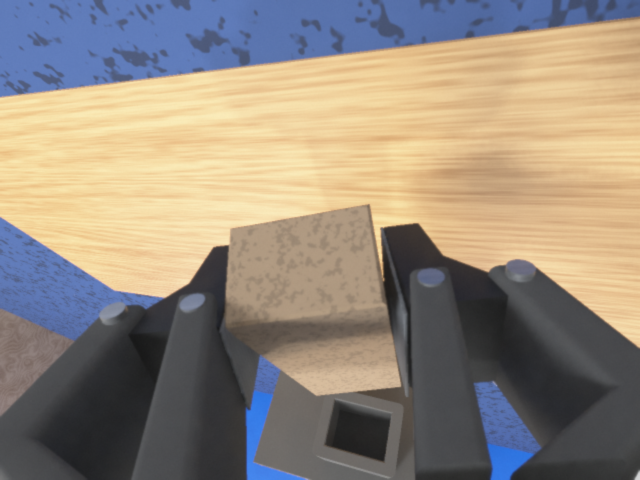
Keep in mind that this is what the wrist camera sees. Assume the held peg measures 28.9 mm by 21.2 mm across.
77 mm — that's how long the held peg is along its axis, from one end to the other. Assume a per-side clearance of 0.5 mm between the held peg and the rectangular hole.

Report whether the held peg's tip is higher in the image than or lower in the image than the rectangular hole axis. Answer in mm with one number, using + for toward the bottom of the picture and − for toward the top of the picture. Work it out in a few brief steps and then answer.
Tip at (354, 359), rectangular hole at (358, 429)
Gap along the axis ≈ 78.0 mm
Pushed straight in, it lands at (361, 400)
Its miss has a component of 28.0 px toward the top of the picture
Scale that way ≈ 2.12 px/mm
Offset = 28.0 / 2.12 = 13.2 mm
Final answer: -13.2
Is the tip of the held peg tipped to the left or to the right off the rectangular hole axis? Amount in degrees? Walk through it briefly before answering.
Tip at (354, 359)
50 mm back along its center line: (327, 312)
If it were straight, that would be at (345, 304)
The difference has a component of 18.0 px to the left
At about 4.07 px/mm, that's 18.0 / 4.07 = 4.4 mm
Its rear end leans asin(4.4 / 50) = 5° that way, so its tip points to the right
Final answer: Right, 5 deg
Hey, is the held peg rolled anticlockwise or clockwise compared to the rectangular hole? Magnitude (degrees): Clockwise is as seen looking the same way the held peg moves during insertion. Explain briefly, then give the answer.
Across its tip, its midline runs from (316, 364) to (394, 355)
Matched to the rectangular hole, that would run from (317, 352) to (394, 368)
So it's rolled about 18° anticlockwise
Final answer: Anticlockwise, 18 deg
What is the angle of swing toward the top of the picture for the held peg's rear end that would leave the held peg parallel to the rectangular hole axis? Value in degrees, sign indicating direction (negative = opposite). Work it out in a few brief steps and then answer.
Tip at (354, 359)
50 mm back along its center line: (327, 312)
If it were straight, that would be at (345, 304)
The difference has a component of 6.9 px toward the bottom of the picture
At about 3.82 px/mm, that's 6.9 / 3.82 = 1.8 mm
Its rear end leans asin(1.8 / 50) = 2° that way, so its tip points toward the top of the picture
Final answer: 2
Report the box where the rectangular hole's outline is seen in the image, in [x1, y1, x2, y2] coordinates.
[324, 399, 391, 461]
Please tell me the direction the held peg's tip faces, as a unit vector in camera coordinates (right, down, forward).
[0.21, 0.50, 0.84]
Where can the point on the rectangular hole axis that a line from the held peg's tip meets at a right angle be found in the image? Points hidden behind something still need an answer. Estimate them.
(349, 399)
